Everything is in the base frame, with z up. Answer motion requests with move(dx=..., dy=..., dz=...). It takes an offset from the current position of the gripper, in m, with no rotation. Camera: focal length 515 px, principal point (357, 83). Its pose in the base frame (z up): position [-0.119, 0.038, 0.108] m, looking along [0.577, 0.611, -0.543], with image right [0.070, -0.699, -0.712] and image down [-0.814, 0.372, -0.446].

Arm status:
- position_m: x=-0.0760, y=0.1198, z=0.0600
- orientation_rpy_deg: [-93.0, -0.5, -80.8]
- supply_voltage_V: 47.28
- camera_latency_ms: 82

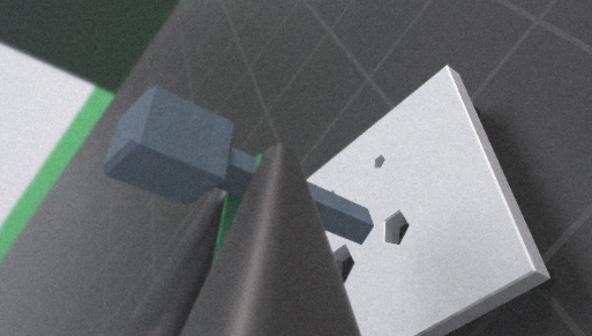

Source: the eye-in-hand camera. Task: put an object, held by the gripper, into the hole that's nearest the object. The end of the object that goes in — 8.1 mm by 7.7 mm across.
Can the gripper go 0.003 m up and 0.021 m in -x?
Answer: move(dx=-0.0210, dy=0.0000, dz=0.0030)
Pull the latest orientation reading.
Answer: [-93.0, -0.5, -80.8]
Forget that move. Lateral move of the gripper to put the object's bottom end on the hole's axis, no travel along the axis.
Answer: move(dx=0.0045, dy=0.0030, dz=0.0000)
